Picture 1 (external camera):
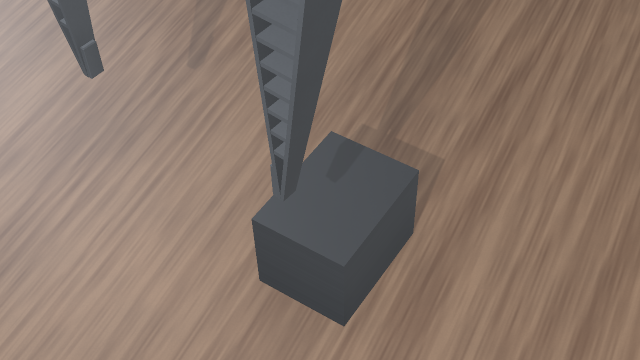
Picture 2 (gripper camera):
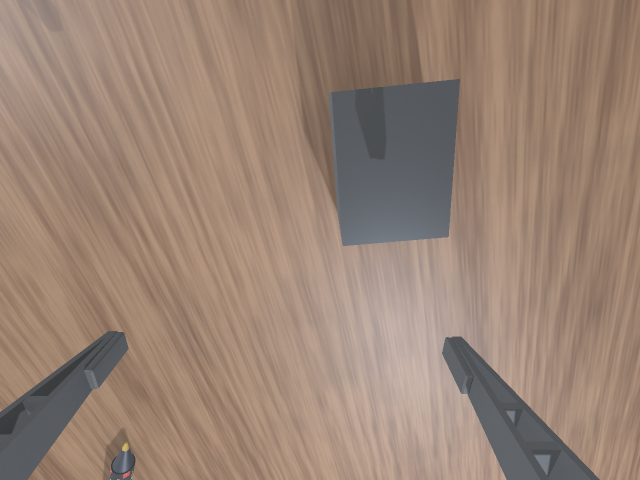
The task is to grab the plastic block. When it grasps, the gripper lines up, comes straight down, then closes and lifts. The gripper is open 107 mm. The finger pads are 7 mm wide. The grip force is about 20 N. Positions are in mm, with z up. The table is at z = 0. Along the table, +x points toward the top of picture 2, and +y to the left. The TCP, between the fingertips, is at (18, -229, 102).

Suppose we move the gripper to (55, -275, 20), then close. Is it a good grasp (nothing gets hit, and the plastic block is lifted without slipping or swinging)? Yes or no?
Yes

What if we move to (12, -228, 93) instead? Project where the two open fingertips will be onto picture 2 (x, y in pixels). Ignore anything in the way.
(139, 337) and (428, 341)

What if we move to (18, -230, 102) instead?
(130, 339) and (446, 344)
